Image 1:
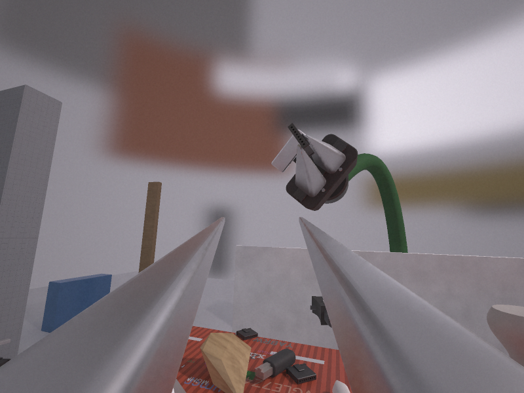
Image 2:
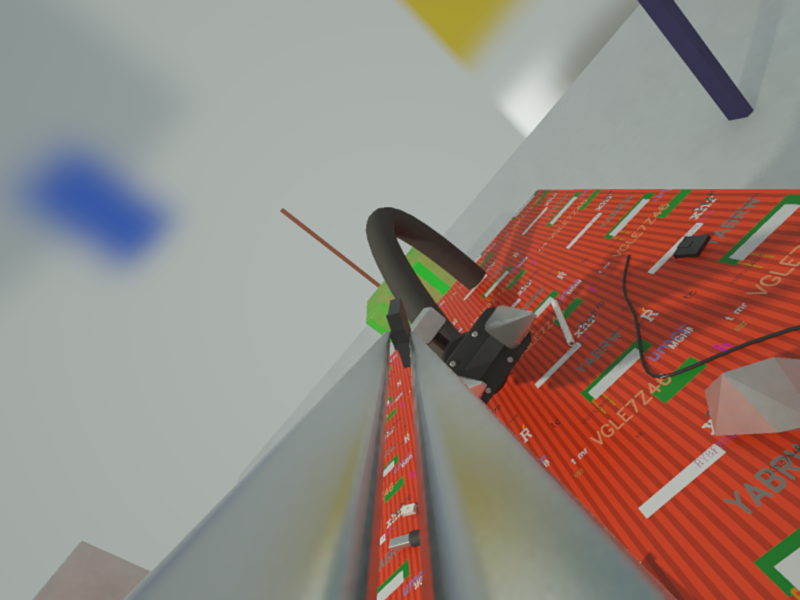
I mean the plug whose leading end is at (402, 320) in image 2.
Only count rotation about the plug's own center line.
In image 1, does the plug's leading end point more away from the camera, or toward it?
toward

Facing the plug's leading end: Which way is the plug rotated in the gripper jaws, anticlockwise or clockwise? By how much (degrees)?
clockwise, 17°
